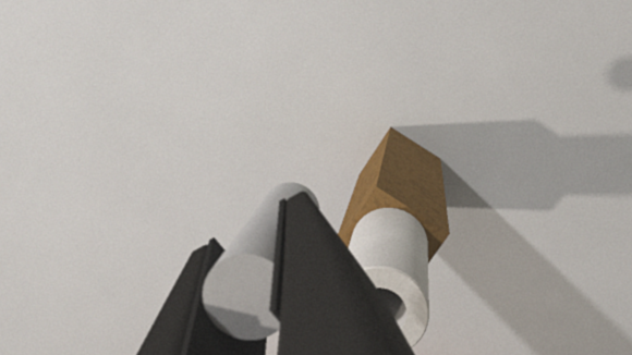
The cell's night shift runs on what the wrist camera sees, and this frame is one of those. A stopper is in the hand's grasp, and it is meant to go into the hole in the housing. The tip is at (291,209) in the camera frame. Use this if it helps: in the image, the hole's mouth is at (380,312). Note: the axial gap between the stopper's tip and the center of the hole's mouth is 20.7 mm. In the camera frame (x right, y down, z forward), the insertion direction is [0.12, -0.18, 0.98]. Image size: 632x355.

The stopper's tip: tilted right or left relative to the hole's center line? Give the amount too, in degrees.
Left, 2°

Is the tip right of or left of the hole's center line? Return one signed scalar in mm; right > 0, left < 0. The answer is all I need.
-25.6

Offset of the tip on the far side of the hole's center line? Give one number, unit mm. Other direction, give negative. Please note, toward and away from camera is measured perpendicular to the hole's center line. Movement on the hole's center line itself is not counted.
-25.7
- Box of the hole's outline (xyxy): [354, 287, 406, 337]
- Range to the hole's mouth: 16.9 cm
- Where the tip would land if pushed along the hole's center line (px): (307,183)
